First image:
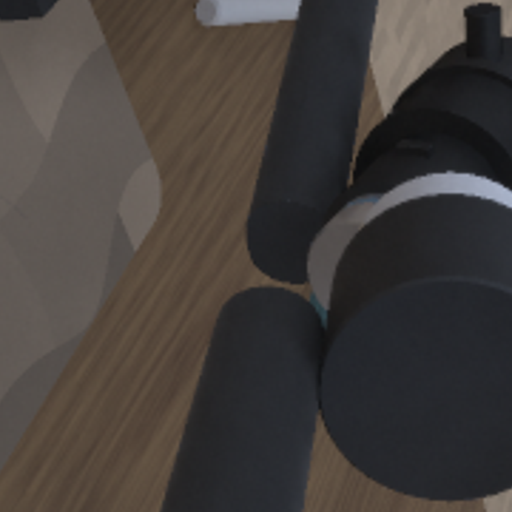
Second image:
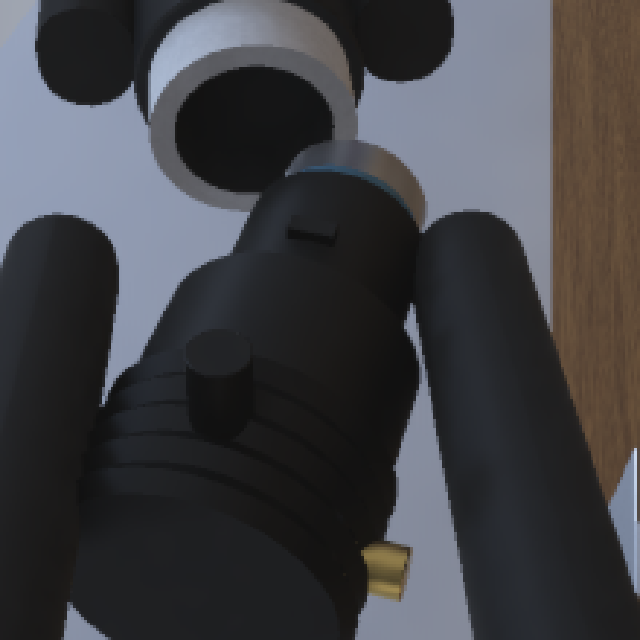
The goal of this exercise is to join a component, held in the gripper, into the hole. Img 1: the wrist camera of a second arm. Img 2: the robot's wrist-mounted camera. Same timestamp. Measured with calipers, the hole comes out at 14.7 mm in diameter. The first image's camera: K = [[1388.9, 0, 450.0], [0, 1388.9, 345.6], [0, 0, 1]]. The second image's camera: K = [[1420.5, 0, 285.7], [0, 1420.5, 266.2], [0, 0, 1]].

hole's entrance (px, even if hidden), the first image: (450, 263)
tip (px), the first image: (364, 280)
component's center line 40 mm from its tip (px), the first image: (493, 135)
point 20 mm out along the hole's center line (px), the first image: (450, 180)
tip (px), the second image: (356, 196)
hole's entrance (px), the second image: (254, 132)
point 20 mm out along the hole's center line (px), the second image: (267, 281)
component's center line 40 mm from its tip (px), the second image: (214, 538)
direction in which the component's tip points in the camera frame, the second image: [0.29, -0.65, 0.71]
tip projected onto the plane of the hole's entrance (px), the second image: (350, 163)
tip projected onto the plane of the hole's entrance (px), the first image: (361, 303)
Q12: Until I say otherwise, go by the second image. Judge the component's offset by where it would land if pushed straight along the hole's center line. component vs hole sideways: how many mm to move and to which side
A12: 8.5 mm, left
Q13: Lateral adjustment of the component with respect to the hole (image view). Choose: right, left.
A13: Left
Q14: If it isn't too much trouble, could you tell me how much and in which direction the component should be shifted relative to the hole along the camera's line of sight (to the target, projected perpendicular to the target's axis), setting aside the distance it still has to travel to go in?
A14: 5.1 mm toward the camera
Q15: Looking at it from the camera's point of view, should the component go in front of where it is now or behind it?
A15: front
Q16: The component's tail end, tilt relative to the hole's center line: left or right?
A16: left
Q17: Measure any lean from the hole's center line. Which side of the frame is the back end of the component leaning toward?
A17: Left
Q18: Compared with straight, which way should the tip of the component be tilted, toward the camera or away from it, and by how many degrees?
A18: Toward the camera, 3°
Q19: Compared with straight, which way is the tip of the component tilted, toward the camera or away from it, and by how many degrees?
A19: Away from the camera, 3°
